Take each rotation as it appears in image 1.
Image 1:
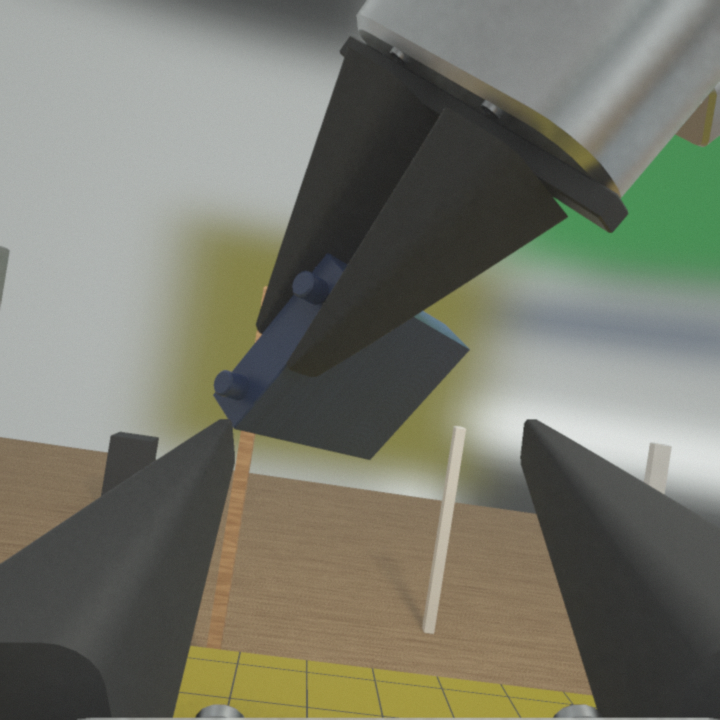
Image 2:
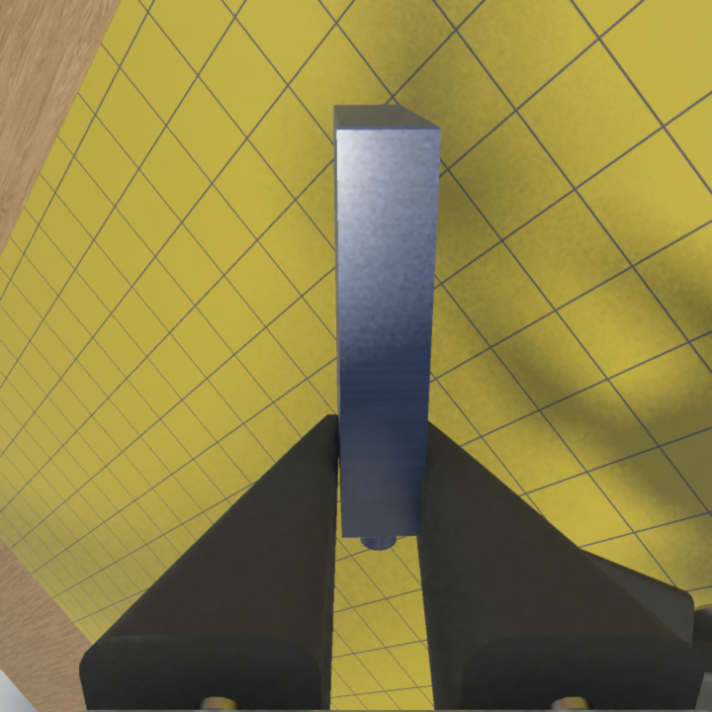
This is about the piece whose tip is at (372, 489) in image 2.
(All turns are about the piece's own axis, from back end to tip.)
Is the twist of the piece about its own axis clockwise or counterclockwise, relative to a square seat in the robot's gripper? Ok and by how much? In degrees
2 degrees clockwise
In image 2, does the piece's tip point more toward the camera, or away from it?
Away
